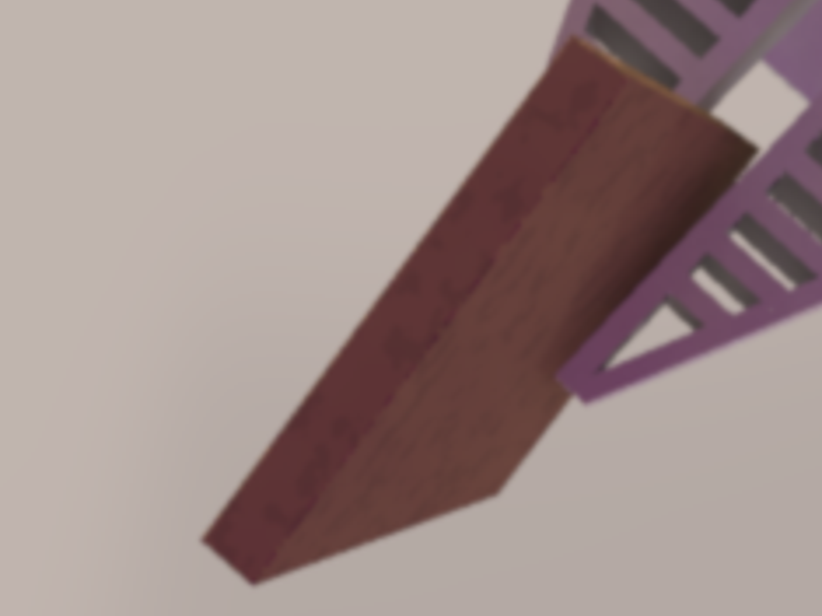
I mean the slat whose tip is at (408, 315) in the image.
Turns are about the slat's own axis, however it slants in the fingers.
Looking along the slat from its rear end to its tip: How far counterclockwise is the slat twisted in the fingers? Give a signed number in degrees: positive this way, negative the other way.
-6
